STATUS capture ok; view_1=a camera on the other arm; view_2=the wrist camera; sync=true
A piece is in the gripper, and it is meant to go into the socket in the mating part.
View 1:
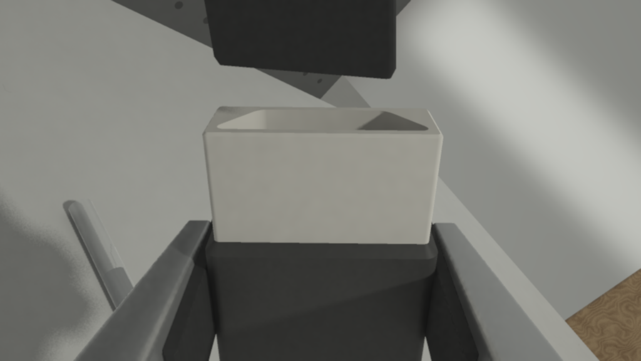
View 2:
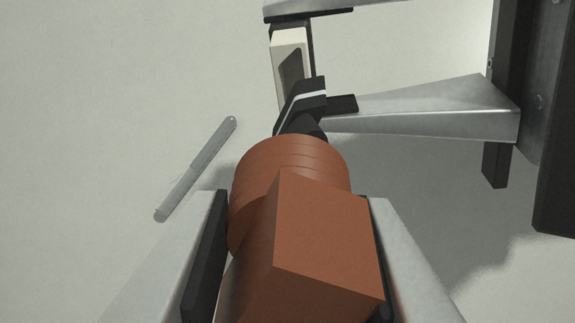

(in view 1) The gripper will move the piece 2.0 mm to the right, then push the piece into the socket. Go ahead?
Not yet. Tilt the piece's back end 5° to the right, pivoting on its leading end. Roll it 31° anticlockwise, as seen from its back end. Then make that move, and slide it straight in.
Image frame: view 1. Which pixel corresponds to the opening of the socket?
(322, 119)
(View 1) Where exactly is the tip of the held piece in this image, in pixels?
(308, 65)
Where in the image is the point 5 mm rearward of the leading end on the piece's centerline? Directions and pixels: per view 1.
(305, 26)
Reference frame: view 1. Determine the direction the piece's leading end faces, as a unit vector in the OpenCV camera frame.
[0.07, 0.89, 0.45]
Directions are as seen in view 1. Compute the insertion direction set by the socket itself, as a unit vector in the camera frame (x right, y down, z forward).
[-0.01, 0.88, 0.47]
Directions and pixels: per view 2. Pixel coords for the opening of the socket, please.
(294, 93)
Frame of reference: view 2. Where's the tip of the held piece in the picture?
(294, 109)
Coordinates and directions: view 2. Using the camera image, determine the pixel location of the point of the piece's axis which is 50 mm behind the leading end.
(289, 225)
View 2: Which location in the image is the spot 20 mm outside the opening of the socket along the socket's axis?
(292, 120)
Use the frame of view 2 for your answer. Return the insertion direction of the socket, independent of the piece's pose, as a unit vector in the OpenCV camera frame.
[0.03, -0.51, 0.86]
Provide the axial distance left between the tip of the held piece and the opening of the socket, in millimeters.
7.6 mm
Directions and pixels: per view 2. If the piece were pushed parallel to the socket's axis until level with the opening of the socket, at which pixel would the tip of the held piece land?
(294, 99)
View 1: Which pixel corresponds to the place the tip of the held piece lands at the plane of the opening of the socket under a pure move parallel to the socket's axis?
(308, 119)
